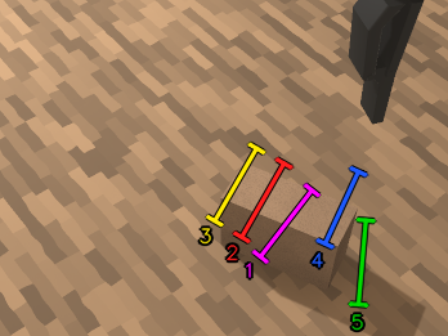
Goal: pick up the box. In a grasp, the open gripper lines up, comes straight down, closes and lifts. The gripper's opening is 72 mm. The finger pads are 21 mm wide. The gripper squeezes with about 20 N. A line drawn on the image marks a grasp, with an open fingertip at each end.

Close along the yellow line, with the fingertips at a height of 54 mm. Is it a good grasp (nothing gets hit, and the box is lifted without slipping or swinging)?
Yes.
